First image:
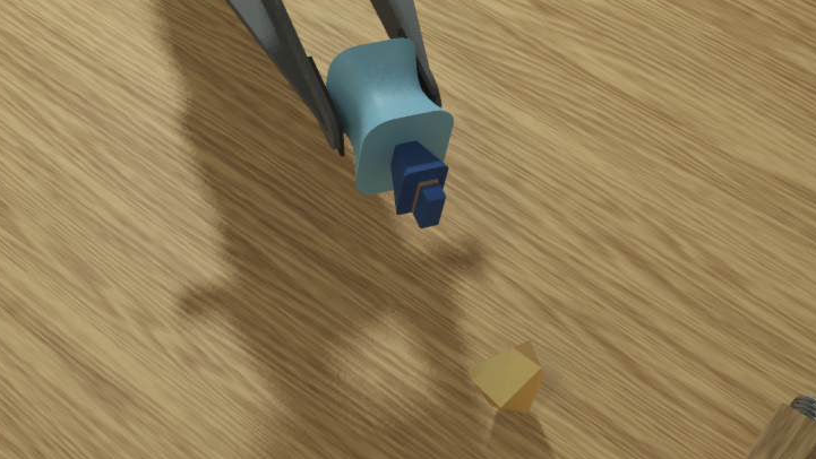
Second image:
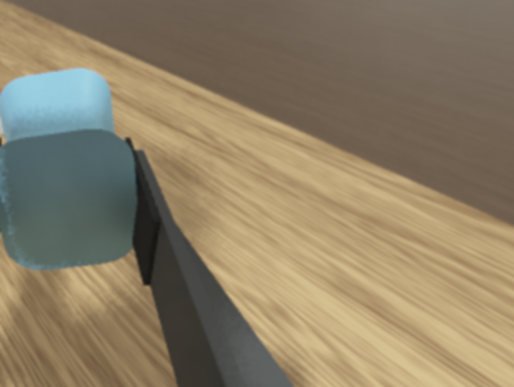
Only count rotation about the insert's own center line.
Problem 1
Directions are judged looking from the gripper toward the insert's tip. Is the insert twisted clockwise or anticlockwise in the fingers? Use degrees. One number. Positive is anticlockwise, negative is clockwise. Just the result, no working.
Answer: 9

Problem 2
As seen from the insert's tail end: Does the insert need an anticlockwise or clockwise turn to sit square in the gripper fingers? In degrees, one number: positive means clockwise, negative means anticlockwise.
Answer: 9

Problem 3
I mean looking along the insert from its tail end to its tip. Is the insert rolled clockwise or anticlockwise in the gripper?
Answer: anticlockwise

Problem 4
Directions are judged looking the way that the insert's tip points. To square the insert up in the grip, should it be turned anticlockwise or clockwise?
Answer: clockwise

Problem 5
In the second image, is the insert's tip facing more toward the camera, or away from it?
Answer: away
